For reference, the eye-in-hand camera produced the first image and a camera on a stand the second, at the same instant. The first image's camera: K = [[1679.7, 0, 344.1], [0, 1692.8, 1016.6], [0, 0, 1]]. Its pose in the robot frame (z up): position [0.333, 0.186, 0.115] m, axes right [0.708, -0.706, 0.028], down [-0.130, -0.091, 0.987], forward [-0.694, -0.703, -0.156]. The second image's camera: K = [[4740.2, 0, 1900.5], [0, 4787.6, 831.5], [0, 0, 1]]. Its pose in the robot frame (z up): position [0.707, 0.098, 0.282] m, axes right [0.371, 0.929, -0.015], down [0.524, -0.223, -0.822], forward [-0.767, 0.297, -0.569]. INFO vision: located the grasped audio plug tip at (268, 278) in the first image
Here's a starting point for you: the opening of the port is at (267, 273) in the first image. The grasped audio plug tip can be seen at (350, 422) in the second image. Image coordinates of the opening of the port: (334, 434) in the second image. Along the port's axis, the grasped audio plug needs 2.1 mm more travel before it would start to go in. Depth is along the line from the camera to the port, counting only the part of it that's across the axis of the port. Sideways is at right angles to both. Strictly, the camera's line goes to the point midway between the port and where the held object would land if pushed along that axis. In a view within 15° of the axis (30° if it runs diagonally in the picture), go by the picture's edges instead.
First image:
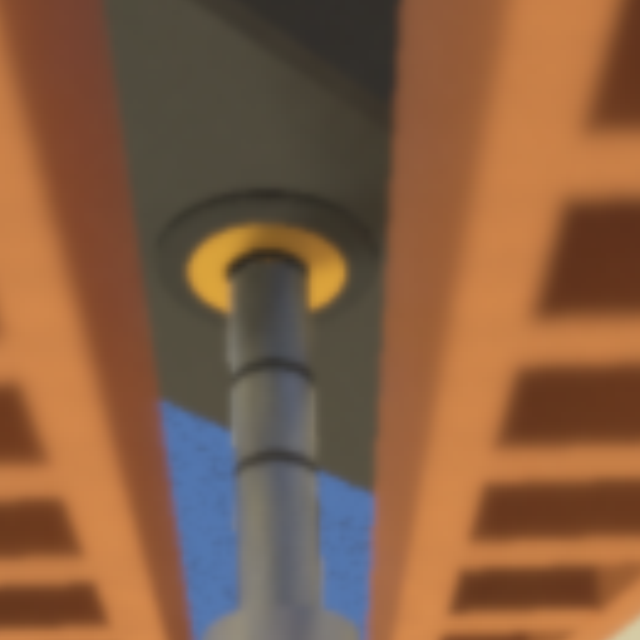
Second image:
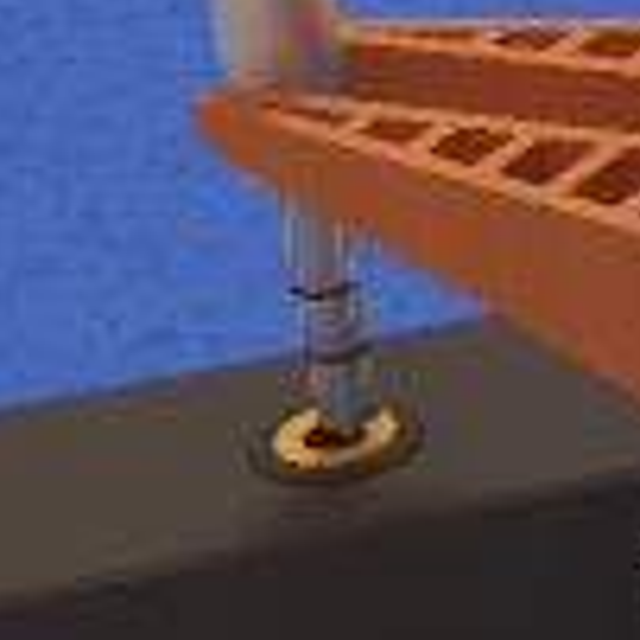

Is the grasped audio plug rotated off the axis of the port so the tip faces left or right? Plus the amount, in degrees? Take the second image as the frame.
left, 2.0 degrees
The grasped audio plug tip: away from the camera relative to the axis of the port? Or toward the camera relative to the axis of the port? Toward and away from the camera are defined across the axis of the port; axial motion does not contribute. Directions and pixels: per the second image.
toward
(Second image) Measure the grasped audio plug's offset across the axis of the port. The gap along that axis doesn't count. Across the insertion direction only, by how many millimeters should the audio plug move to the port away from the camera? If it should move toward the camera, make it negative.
+2.0 mm
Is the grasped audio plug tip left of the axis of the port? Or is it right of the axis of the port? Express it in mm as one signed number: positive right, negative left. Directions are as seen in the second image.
+1.8
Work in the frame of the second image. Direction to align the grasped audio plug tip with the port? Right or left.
left
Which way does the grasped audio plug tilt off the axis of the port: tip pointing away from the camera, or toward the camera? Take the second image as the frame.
away
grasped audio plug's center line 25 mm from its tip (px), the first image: (279, 577)
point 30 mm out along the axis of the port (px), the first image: (275, 637)
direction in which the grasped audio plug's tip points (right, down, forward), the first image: [-0.04, -0.98, 0.22]
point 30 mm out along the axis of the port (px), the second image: (274, 174)
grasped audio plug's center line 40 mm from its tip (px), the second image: (285, 75)
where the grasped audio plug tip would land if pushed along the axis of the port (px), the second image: (354, 440)
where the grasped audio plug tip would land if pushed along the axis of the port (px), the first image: (268, 252)
